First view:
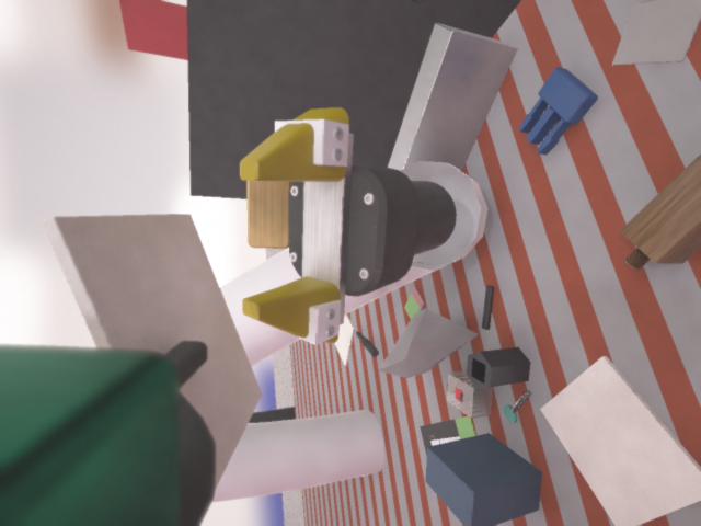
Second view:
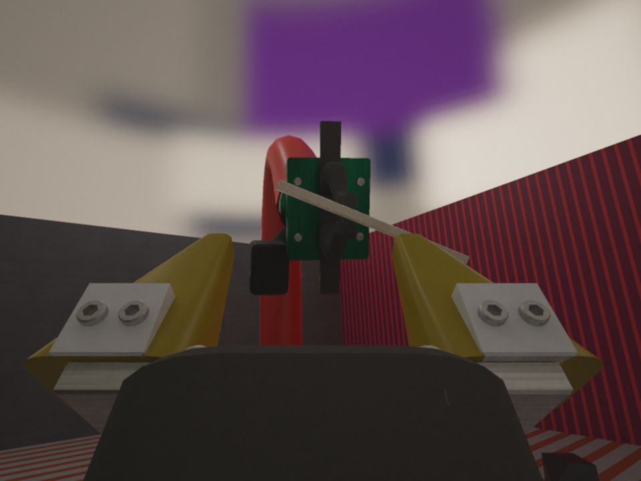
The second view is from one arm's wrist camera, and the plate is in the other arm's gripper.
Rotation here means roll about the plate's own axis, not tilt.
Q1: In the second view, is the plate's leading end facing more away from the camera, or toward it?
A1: toward
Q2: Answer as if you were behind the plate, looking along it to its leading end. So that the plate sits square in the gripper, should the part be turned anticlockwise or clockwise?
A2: clockwise
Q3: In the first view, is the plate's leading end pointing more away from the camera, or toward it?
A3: away
